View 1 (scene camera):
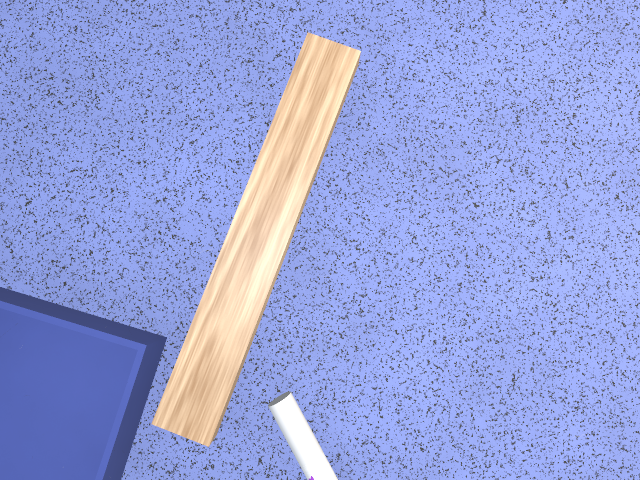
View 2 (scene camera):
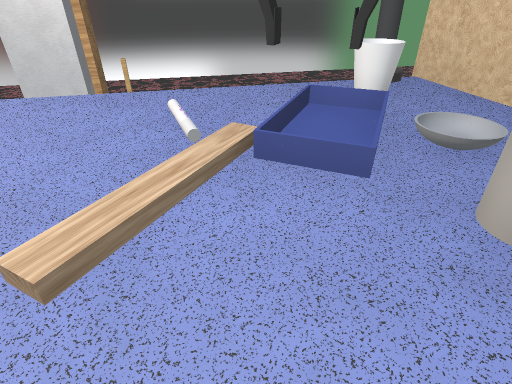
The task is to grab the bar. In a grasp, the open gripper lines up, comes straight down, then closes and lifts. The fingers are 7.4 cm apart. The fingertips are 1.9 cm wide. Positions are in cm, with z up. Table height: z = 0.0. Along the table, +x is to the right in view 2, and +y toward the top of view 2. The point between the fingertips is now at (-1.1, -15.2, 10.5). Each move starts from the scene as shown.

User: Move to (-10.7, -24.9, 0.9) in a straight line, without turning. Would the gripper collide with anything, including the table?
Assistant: Yes

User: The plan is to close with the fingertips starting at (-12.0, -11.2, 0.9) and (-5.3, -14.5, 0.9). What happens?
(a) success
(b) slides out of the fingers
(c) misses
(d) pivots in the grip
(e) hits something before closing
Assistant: e

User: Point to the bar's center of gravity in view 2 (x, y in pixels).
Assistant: (173, 179)
